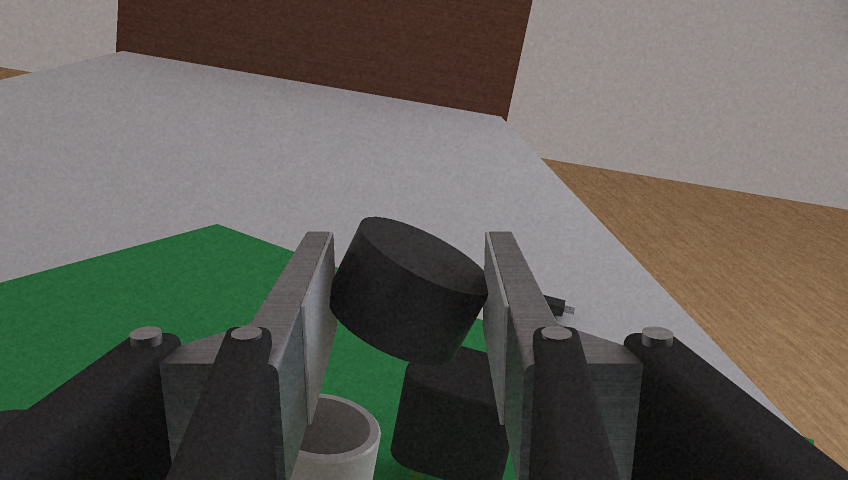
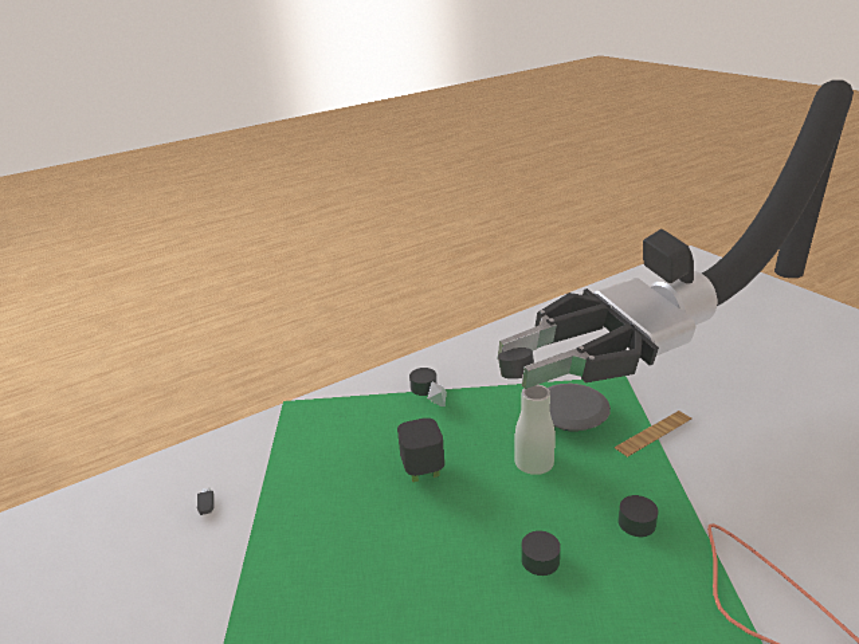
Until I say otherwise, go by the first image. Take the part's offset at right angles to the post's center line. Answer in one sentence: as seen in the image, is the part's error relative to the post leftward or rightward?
Its error is rightward.
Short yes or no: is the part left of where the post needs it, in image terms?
No
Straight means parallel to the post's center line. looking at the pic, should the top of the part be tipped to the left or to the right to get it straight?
left
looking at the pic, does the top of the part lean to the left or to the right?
right
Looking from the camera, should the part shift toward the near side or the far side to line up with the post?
Near side
